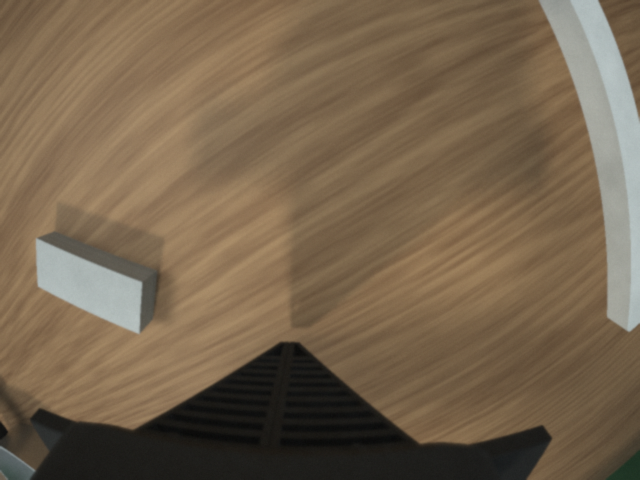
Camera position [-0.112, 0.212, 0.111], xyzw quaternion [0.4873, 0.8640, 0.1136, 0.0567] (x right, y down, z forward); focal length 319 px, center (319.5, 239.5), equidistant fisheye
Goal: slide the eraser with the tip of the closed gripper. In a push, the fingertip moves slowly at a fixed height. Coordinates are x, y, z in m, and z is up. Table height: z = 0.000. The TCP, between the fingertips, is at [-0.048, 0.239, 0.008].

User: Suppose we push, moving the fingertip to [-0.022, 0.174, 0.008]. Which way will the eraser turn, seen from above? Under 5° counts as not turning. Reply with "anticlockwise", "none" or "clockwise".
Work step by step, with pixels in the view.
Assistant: The push goes from [290, 348] to [125, 311].
In the view, it goes mostly left.
The center of mass is at [91, 279].
The push's line passes below the center of mass.
Pushing left, below the center of mass, turns it clockwise.
Answer: clockwise
